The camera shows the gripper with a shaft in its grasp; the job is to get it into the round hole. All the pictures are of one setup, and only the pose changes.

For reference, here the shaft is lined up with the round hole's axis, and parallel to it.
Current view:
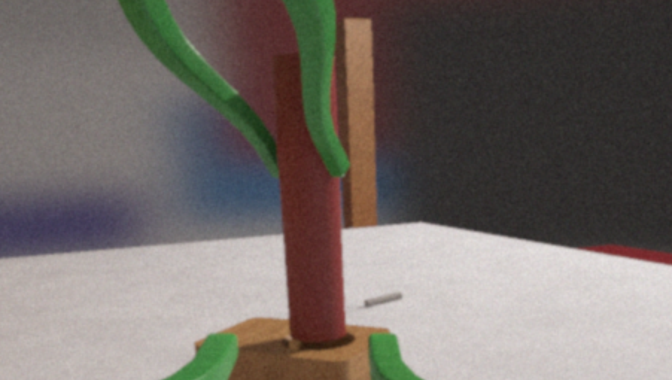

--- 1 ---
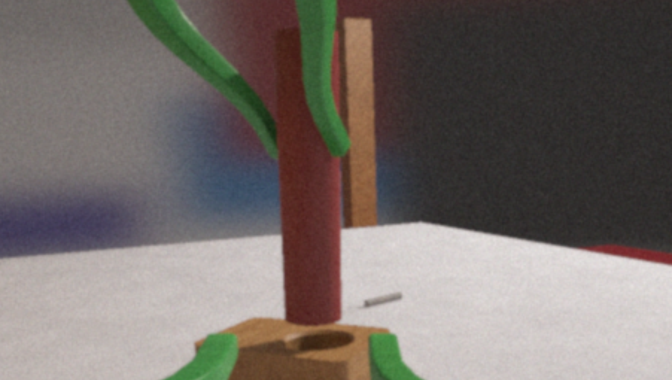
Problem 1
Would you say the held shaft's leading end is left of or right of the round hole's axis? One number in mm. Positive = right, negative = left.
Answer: -1.7

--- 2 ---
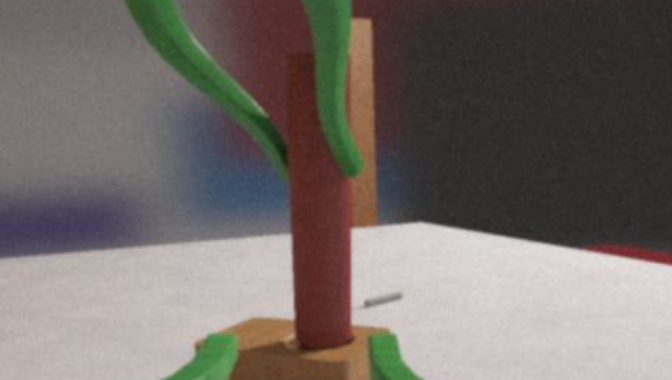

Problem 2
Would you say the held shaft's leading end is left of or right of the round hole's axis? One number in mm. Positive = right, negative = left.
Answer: 2.4

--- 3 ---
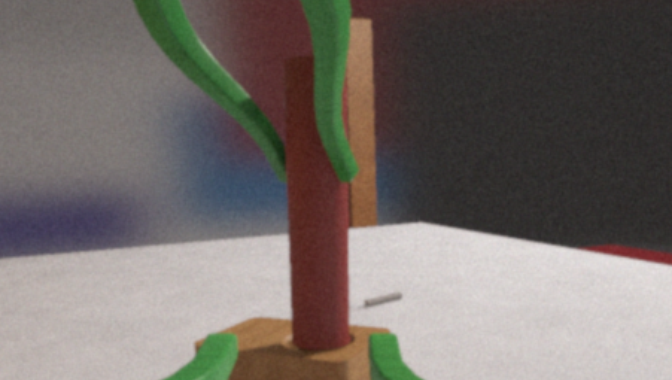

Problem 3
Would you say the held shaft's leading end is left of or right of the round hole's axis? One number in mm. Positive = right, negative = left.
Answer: 1.2

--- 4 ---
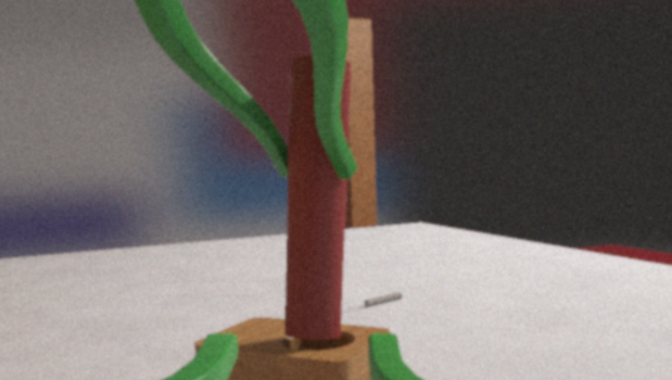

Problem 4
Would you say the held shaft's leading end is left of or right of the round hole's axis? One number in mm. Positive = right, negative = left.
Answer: -2.5

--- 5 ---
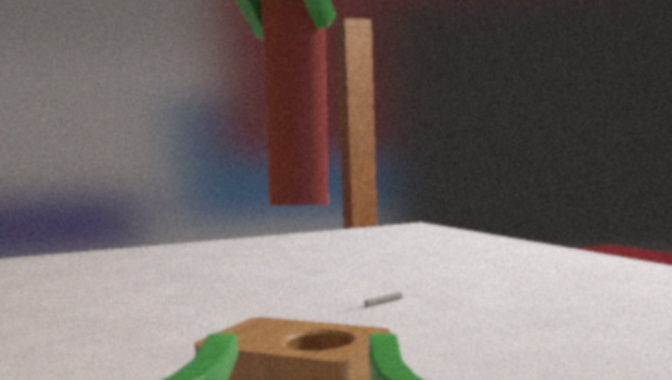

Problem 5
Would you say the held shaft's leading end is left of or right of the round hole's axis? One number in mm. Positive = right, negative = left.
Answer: -5.4

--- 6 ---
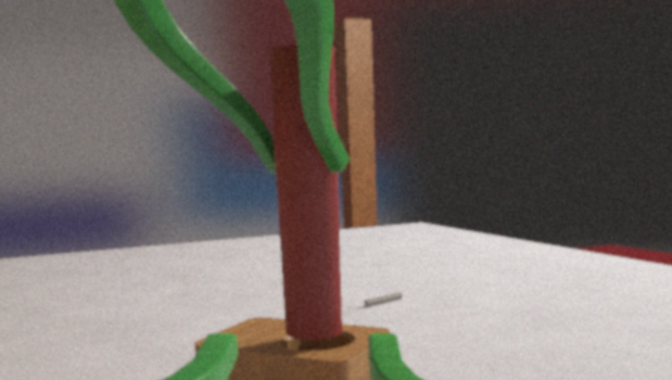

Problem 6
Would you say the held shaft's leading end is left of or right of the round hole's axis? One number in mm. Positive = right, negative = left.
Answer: -1.7
